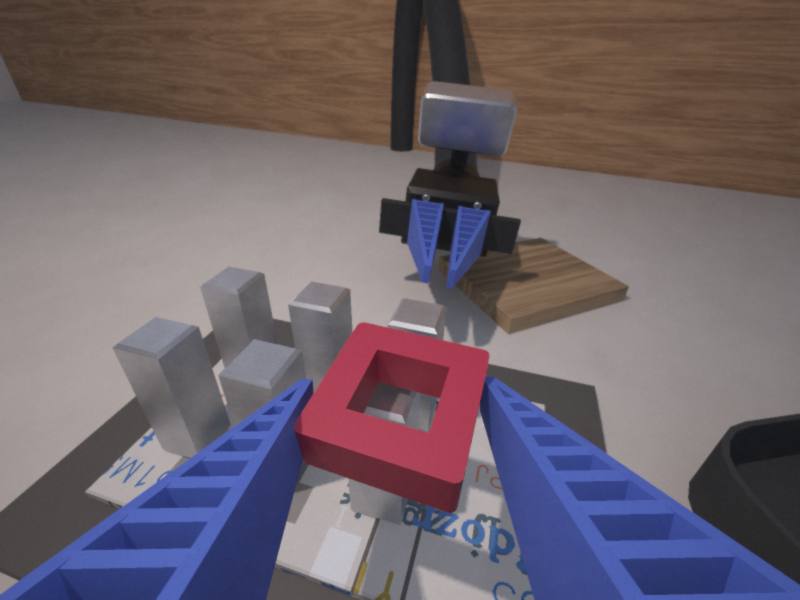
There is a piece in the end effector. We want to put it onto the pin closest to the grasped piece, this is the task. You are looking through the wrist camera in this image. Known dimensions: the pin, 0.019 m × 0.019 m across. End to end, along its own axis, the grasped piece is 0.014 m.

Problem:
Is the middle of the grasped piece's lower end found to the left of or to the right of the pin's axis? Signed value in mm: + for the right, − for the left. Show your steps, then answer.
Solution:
Leading end at (400, 419), pin at (383, 388)
Gap along the axis ≈ 2.1 mm
Pushed straight on, it lands at (400, 424)
Its miss has a component of 17.2 px to the right
Scale that way ≈ 3.48 px/mm
Offset = 17.2 / 3.48 = 4.9 mm
Answer: 4.9

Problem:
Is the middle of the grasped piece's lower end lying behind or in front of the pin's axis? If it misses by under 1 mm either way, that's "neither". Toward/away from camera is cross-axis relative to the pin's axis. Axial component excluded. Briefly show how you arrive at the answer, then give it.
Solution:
Leading end at (400, 419), pin at (383, 388)
Gap along the axis ≈ 2.1 mm
Pushed straight on, it lands at (400, 424)
Its miss has a component of 35.9 px toward the viewer
Scale that way ≈ 2.7 px/mm
Offset = 35.9 / 2.7 = 13.3 mm
Answer: In front

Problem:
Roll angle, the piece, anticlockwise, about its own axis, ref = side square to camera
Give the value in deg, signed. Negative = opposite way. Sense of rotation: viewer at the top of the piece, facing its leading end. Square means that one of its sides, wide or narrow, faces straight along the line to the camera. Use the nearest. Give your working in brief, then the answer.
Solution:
Across its leading end, its midline runs from (335, 400) to (472, 440)
Square to the camera, that would run from (328, 419) to (472, 419)
So it's rolled about 19° clockwise
Answer: -19

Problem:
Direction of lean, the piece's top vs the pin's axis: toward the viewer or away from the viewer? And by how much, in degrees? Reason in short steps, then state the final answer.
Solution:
Leading end at (400, 419)
10 mm back along its center line: (400, 396)
If it were straight, that would be at (401, 393)
The difference has a component of 2.8 px toward the viewer
At about 2.95 px/mm, that's 2.8 / 2.95 = 0.9 mm
Its top leans asin(0.9 / 10) = 5° that way, so its leading end points away from the viewer
Answer: Toward, 5 degrees

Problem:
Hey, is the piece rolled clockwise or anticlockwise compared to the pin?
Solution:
Clockwise

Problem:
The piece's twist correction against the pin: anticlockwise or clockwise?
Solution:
The twist correction is anticlockwise.

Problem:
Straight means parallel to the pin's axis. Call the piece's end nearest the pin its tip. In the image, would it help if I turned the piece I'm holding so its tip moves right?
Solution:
No

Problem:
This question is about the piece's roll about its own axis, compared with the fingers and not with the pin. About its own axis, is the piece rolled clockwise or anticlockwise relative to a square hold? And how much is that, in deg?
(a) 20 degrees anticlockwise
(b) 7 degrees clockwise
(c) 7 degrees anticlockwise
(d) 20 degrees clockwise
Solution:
d

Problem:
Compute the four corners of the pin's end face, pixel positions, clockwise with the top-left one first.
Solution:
(367, 365), (416, 376), (401, 415), (348, 401)

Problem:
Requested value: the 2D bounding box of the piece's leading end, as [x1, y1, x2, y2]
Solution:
[300, 353, 484, 516]

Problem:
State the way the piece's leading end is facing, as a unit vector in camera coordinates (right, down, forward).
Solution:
[0.00, 0.78, 0.62]
